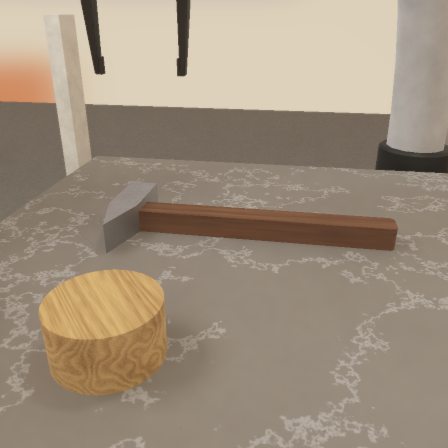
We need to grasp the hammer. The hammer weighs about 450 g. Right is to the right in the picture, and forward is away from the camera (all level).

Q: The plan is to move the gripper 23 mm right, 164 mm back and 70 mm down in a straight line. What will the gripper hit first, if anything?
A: Nothing
